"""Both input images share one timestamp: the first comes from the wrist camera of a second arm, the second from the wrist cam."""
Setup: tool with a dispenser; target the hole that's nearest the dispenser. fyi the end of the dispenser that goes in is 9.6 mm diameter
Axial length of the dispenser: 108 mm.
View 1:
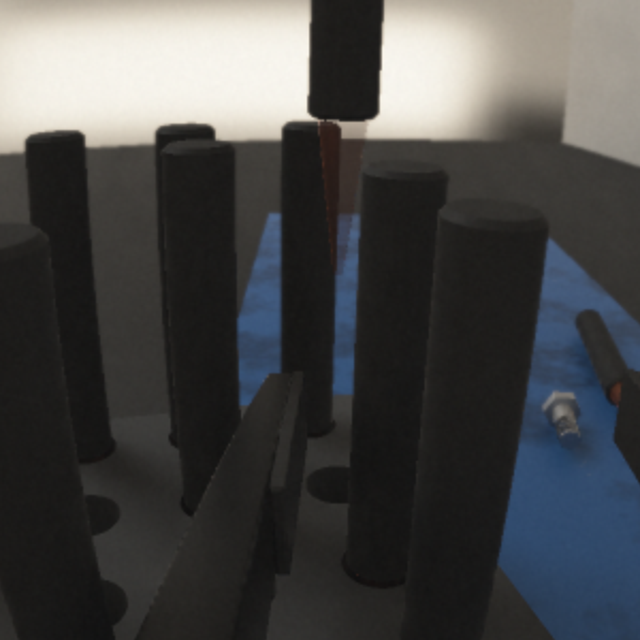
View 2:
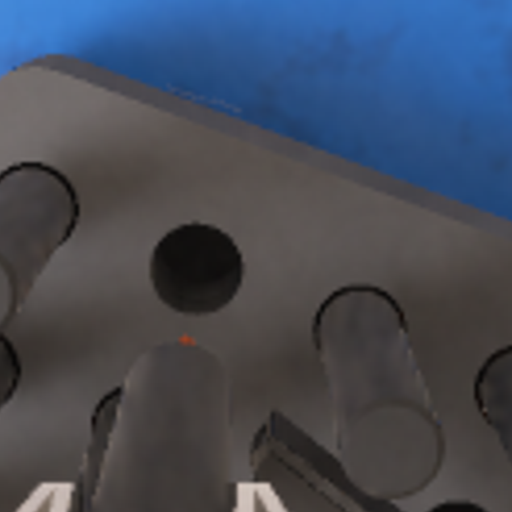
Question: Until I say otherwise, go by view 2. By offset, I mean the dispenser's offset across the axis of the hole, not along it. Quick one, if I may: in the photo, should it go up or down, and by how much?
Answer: Up, 2 mm
